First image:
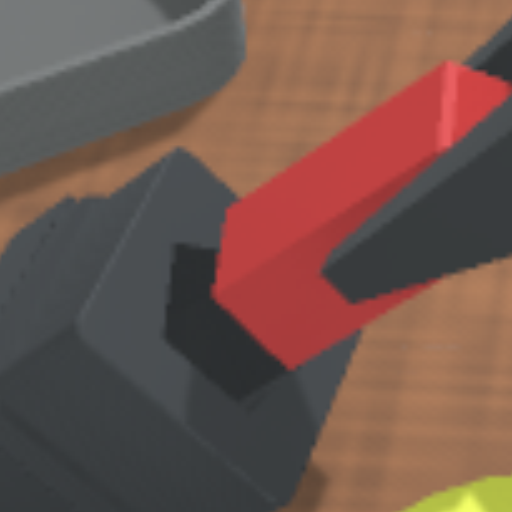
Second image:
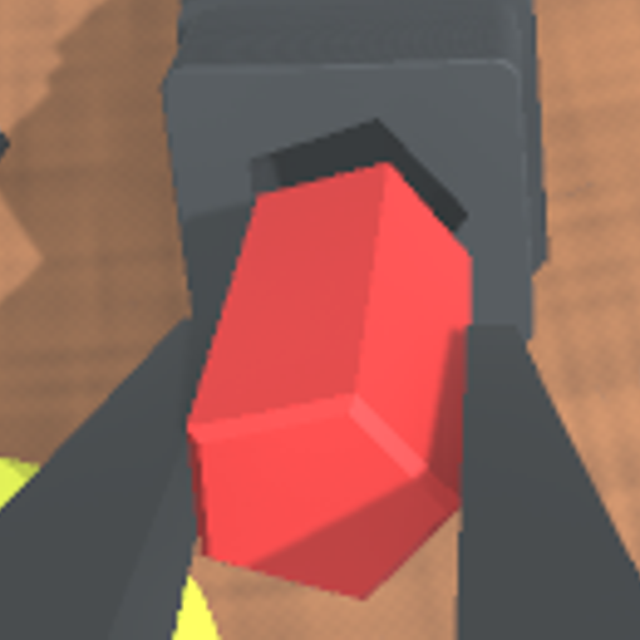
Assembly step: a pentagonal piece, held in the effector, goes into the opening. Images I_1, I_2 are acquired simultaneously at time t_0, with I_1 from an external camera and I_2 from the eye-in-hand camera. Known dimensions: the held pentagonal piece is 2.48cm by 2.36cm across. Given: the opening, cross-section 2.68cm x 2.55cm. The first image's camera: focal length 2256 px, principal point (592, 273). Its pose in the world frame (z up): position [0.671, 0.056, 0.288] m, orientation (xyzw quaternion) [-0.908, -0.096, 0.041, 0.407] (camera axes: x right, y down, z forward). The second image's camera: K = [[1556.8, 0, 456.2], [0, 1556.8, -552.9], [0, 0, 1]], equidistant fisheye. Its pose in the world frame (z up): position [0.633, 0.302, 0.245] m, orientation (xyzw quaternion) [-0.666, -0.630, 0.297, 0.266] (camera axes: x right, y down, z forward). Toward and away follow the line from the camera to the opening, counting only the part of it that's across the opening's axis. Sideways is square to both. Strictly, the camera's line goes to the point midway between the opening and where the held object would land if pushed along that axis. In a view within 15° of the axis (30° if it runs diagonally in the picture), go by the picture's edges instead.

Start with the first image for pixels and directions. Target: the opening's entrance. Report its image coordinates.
(232, 322)

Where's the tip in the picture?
(272, 289)

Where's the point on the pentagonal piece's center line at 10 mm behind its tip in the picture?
(317, 260)

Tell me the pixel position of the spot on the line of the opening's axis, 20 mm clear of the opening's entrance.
(322, 265)

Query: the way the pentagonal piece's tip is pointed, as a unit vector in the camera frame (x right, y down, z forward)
[-0.72, 0.41, 0.57]

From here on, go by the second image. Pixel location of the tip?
(355, 251)

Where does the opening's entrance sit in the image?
(350, 218)

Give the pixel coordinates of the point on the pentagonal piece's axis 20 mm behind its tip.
(340, 343)

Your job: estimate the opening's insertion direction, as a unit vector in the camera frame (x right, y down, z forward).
[0.02, 0.00, 1.00]

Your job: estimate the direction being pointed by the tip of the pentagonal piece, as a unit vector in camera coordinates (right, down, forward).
[0.02, 0.00, 1.00]

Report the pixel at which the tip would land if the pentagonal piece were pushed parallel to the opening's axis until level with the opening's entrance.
(361, 215)

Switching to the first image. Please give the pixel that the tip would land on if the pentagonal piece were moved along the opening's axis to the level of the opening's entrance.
(233, 314)

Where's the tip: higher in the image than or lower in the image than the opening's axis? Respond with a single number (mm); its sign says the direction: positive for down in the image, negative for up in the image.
-0.8

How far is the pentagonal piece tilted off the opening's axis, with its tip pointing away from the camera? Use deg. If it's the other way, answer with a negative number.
0.0

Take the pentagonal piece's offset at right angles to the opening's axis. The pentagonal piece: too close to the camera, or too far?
Too far

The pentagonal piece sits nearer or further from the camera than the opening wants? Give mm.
Further, 1.1 mm.

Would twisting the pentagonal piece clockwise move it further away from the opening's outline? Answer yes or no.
Yes

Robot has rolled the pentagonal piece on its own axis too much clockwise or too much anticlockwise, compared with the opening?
clockwise

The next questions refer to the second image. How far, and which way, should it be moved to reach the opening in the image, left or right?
1.2 mm left

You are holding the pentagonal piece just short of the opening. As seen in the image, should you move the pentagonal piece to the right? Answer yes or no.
No
